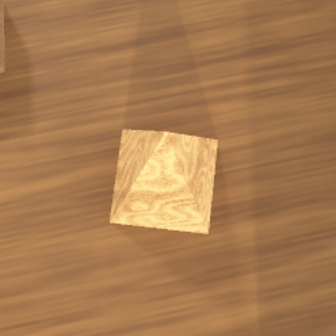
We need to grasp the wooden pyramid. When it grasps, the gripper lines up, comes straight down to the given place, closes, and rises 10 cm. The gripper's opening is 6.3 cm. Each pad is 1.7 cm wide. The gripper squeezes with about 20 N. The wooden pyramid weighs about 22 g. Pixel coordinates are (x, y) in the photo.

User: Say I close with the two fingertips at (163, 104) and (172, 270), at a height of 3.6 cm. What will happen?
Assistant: It's held firmly, and lifts cleanly.
